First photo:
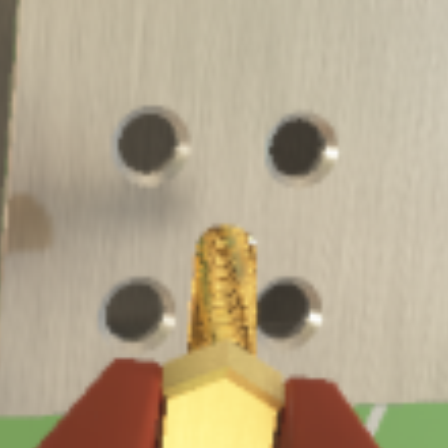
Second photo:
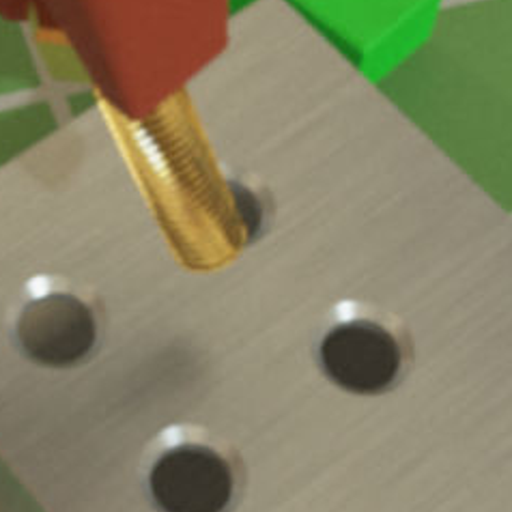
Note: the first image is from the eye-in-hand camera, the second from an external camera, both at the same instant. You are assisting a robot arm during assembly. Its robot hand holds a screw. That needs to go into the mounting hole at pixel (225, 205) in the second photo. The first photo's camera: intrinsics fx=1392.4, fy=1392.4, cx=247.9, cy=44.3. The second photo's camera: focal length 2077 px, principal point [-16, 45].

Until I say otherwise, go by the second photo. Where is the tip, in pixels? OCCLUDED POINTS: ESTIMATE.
[208, 242]

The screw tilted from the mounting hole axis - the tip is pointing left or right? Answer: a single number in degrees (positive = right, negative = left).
21

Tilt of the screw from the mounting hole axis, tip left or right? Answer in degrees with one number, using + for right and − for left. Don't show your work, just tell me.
21

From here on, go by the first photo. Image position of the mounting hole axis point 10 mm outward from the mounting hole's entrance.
[170, 160]

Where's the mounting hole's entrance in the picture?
[150, 145]

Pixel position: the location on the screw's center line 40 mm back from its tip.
[218, 431]

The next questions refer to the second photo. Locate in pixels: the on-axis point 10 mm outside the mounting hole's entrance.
[236, 156]

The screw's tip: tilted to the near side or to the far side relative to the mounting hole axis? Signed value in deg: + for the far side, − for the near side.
0

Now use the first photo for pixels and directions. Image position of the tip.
[225, 251]

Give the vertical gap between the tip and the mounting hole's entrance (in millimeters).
14 mm

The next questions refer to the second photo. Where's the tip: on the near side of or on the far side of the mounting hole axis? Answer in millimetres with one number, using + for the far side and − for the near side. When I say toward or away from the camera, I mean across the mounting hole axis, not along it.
-13

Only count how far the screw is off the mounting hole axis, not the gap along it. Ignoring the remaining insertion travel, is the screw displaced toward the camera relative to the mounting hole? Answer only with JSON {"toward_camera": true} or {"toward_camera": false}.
{"toward_camera": true}

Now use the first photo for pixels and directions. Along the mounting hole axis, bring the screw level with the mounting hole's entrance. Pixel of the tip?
[196, 225]

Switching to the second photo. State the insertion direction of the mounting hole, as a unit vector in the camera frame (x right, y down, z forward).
[-0.02, 0.58, 0.82]

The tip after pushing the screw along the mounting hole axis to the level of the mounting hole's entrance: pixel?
[194, 306]

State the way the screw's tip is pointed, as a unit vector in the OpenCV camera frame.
[0.32, 0.62, 0.71]

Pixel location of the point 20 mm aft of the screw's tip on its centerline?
[155, 123]
